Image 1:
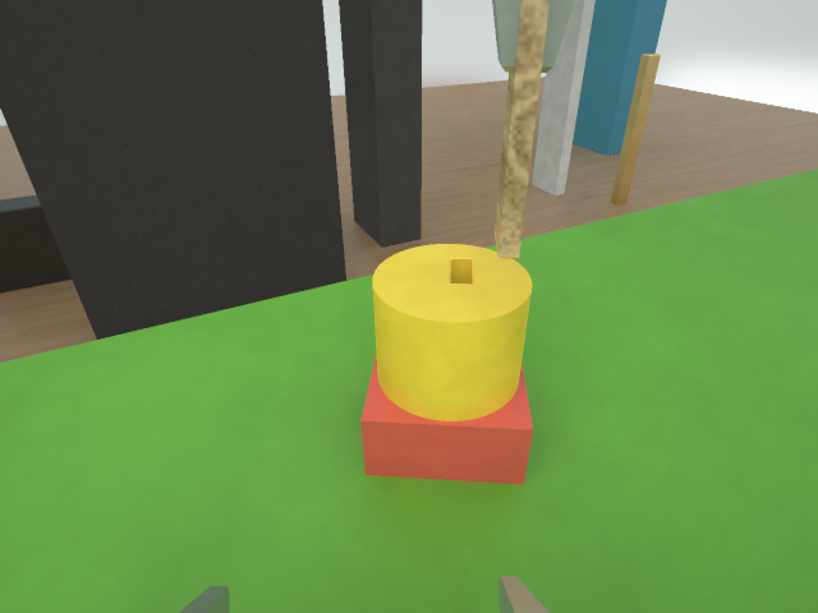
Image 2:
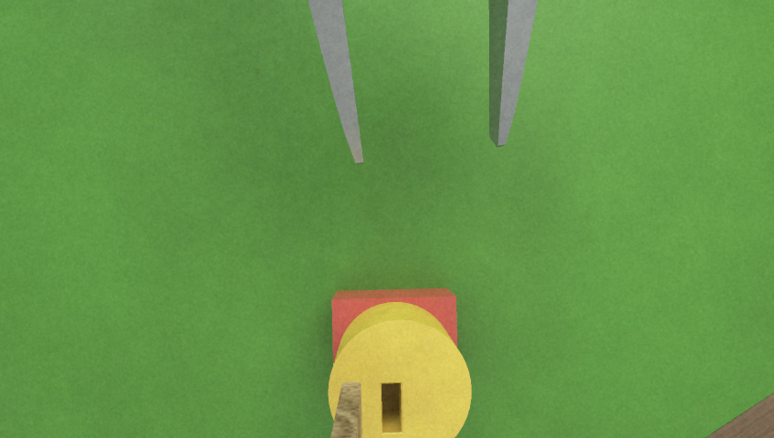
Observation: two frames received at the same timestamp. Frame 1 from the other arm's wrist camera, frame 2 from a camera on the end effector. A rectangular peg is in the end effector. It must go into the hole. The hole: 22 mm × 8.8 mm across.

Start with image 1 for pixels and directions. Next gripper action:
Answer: Move the rectangular peg 17.2 mm left and 5.8 mm away from the camera. Then slide it straight in.
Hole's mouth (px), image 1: (461, 269)
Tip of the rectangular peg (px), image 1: (506, 247)
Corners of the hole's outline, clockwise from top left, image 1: (451, 257), (471, 258), (472, 283), (450, 282)
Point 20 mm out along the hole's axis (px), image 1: (463, 225)
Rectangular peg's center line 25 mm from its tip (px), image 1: (512, 185)
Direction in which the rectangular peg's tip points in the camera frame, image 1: [0.00, 0.85, 0.53]
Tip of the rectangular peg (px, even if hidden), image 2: (352, 406)
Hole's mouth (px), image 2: (391, 408)
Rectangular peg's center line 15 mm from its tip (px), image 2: (350, 421)
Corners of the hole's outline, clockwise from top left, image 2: (381, 384), (400, 383), (401, 432), (382, 433)
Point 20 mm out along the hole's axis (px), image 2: (393, 428)
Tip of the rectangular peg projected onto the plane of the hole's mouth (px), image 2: (354, 394)
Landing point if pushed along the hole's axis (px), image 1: (502, 279)
